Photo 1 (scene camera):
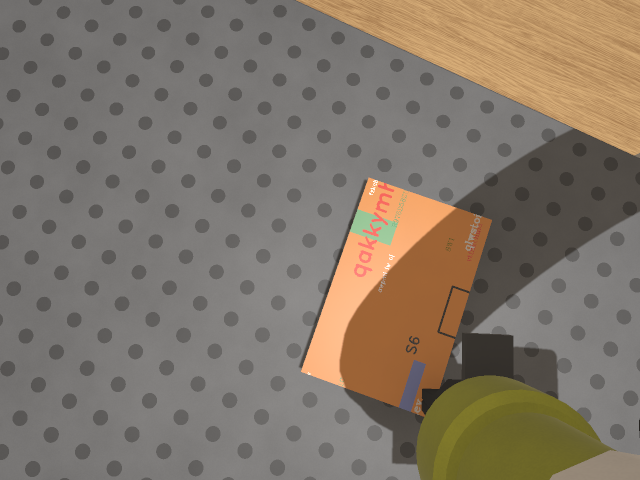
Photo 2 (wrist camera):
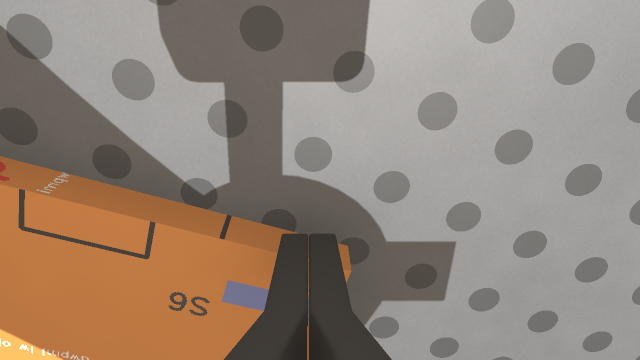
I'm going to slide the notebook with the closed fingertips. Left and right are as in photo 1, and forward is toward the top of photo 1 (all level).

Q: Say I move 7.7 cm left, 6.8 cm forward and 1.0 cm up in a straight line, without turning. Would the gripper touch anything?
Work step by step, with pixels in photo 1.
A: Path of the gripper's tip: (436, 400) to (320, 297)
Height above the table: 1.3 cm to 2.3 cm
Nothing is in the way.
Answer: No
